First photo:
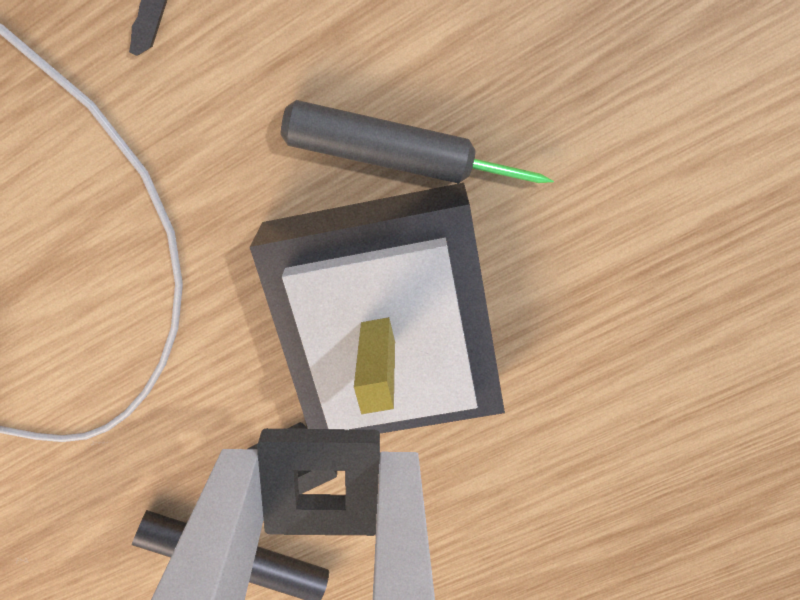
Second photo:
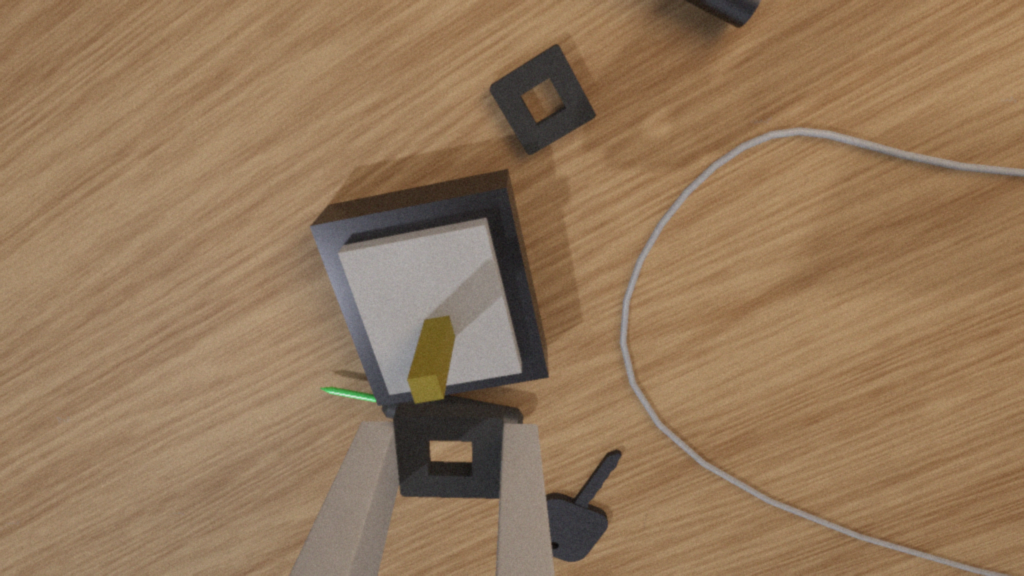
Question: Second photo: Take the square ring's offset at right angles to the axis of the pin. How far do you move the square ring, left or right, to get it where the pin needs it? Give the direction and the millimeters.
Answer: 7.9 mm left
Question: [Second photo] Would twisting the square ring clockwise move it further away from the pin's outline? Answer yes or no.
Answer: Yes
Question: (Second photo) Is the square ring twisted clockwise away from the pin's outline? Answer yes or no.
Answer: Yes
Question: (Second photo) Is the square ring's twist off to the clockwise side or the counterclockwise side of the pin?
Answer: clockwise
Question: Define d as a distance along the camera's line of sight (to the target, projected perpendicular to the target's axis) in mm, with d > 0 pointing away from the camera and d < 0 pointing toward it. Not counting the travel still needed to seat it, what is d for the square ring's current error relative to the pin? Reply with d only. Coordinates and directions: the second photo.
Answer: -3.7
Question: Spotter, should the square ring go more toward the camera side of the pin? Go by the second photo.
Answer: No
